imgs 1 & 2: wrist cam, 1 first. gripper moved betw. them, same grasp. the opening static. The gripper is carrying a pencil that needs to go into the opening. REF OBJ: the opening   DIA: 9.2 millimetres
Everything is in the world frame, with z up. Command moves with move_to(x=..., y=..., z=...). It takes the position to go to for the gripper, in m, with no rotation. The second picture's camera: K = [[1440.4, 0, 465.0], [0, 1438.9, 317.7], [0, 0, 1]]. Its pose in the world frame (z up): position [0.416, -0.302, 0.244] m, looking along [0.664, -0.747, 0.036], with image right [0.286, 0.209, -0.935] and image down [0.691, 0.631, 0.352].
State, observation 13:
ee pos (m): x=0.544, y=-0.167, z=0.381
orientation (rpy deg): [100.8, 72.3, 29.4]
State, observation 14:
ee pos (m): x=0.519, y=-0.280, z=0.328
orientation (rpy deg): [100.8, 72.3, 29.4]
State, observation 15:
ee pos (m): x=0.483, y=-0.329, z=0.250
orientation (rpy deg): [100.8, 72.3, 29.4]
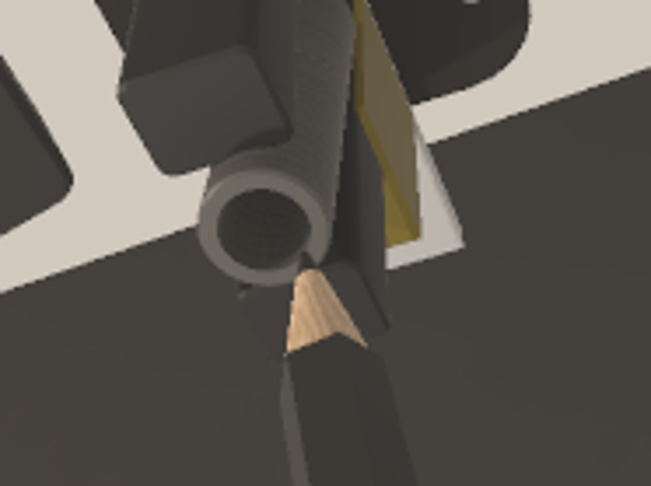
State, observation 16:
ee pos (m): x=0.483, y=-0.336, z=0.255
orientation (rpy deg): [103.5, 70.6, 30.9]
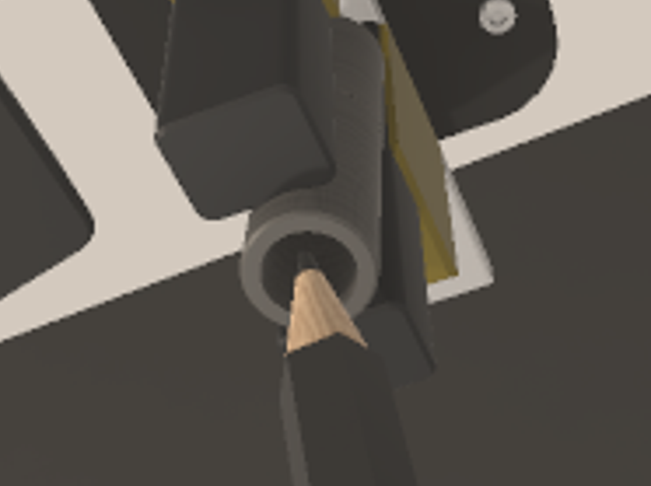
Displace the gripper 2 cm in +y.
move_to(x=0.483, y=-0.316, z=0.255)
